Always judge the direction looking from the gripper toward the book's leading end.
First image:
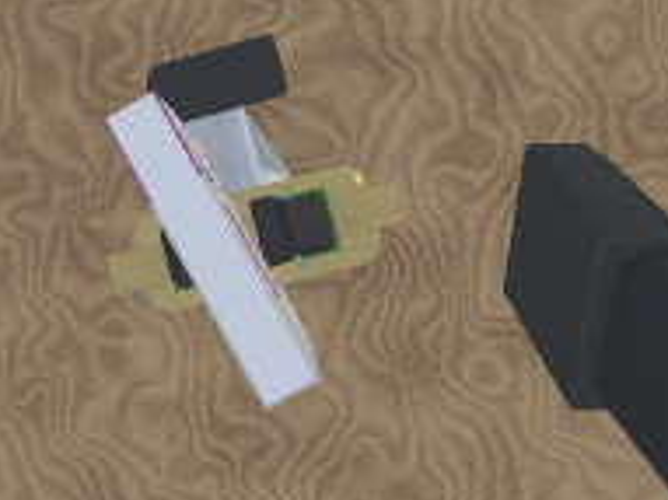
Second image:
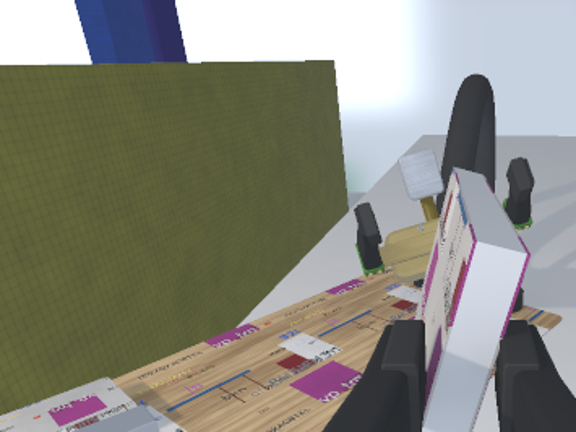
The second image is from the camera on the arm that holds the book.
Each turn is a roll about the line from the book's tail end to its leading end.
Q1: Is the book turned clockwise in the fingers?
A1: yes

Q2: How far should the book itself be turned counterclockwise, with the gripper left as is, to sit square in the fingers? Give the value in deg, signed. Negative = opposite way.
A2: 15
